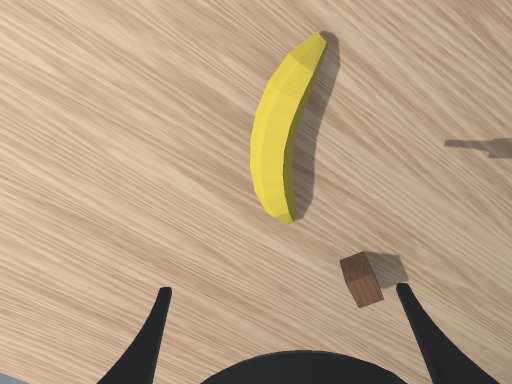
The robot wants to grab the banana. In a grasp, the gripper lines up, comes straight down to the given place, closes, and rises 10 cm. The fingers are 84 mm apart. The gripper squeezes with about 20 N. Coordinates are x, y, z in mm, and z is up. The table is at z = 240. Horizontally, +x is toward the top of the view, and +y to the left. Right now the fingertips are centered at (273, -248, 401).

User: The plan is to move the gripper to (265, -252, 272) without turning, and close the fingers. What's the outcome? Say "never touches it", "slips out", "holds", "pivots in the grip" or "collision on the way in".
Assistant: never touches it
